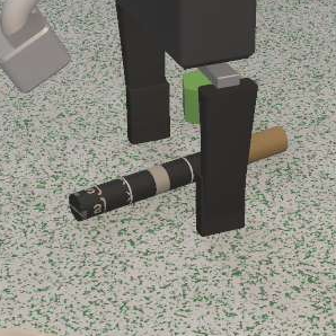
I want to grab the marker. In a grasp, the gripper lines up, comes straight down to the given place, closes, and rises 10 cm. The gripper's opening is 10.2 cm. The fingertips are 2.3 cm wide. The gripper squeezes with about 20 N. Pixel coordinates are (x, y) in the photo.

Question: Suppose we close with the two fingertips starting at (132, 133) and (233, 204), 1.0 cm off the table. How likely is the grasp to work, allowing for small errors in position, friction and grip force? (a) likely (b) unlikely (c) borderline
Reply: c
